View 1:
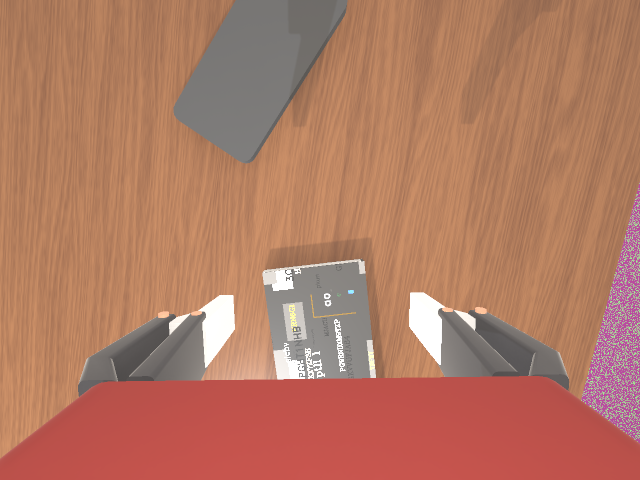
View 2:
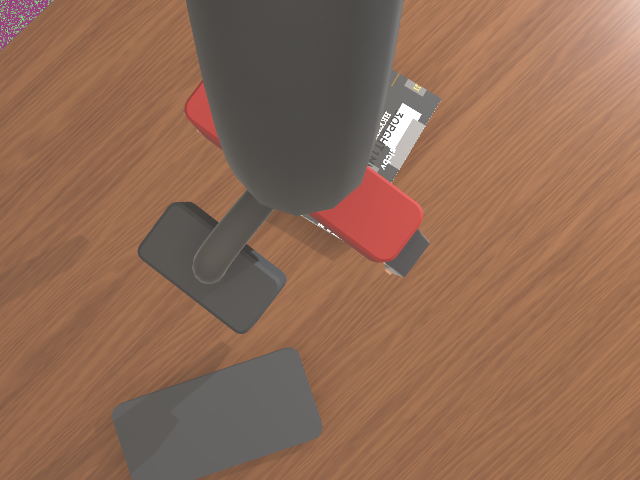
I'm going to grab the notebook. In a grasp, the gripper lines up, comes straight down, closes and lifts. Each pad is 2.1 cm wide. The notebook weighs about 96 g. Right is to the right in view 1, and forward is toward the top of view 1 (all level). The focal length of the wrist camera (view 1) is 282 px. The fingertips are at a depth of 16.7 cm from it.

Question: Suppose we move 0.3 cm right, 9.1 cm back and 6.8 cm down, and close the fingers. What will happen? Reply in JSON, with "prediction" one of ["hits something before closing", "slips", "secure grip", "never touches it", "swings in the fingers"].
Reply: {"prediction": "secure grip"}

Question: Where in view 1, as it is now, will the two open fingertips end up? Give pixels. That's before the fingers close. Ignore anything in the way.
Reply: (264, 385) and (384, 384)

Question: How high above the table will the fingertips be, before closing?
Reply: 0.7 cm
